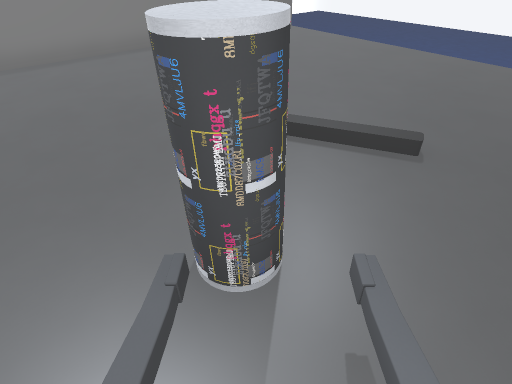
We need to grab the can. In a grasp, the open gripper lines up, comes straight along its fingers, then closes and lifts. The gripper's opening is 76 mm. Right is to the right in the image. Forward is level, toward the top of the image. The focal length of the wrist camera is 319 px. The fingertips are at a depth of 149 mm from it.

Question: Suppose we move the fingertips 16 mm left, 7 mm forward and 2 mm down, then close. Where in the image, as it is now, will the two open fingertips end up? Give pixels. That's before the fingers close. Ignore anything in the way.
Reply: (158, 254) and (314, 255)

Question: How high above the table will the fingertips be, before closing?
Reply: 32 mm

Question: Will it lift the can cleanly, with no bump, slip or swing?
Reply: No
